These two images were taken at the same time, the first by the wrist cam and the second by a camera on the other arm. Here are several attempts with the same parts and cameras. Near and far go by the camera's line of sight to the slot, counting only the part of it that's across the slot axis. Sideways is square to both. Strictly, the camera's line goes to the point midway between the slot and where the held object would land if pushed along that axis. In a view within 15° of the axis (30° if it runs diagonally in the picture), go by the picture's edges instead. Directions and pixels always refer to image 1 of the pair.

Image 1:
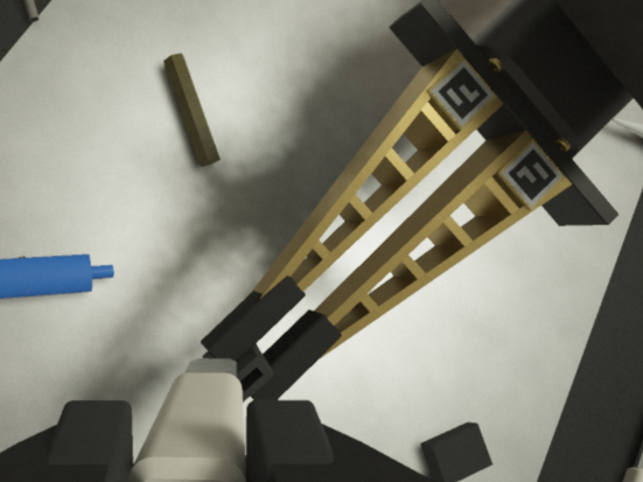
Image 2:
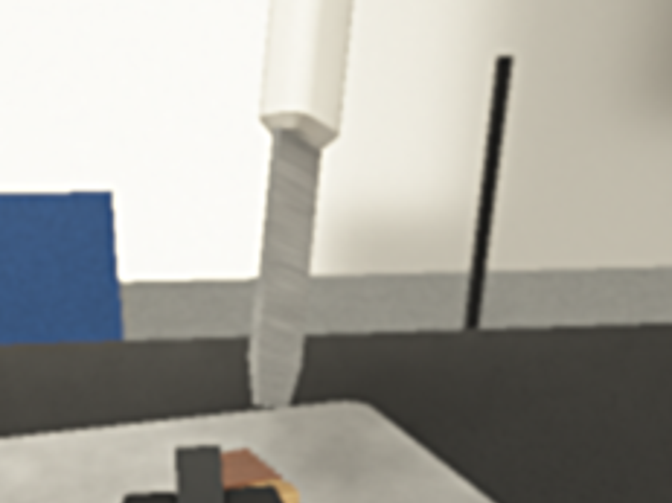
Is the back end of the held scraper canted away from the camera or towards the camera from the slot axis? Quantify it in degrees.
Towards, 8°
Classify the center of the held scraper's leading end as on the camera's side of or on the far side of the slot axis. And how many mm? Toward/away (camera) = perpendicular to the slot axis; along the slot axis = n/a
Camera's side, 12 mm
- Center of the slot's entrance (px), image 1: [242, 386]
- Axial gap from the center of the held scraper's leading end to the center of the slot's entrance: 6 mm

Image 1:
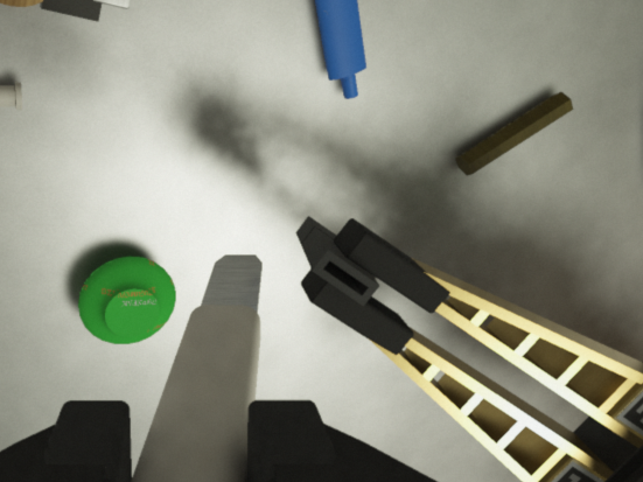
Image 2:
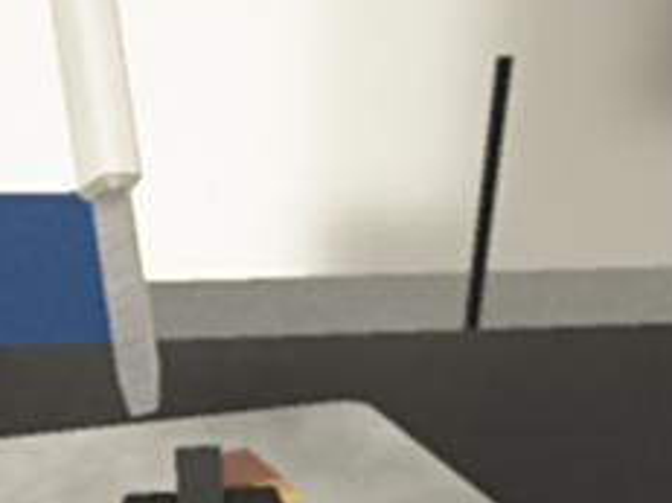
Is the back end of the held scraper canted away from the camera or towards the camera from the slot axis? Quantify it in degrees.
0°
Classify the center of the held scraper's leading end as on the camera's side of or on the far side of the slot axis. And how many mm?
Camera's side, 19 mm
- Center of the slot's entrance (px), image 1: [345, 278]
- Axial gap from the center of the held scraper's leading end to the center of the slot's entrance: 7 mm

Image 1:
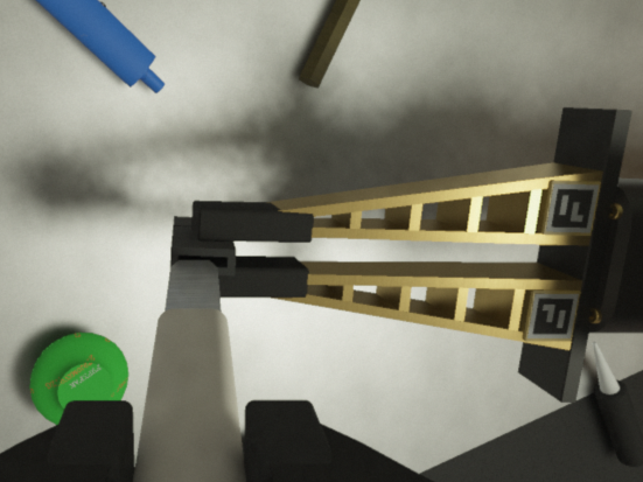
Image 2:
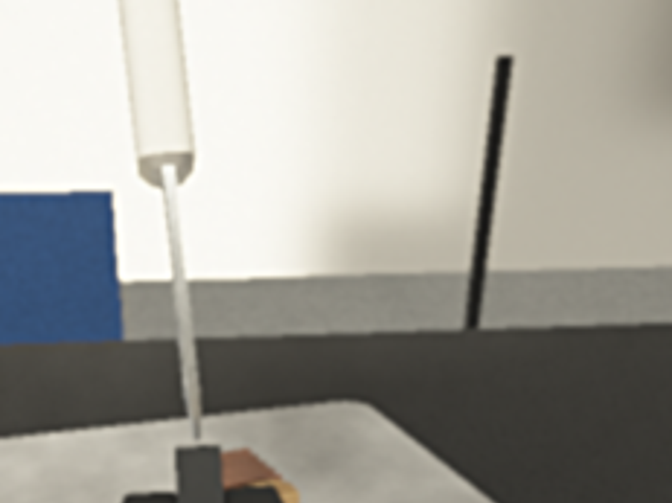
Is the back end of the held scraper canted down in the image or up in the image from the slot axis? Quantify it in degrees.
Down, 3°
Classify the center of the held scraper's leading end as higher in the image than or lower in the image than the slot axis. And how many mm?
0 mm
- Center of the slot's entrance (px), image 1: [202, 261]
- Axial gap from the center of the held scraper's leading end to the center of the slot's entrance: 1 mm
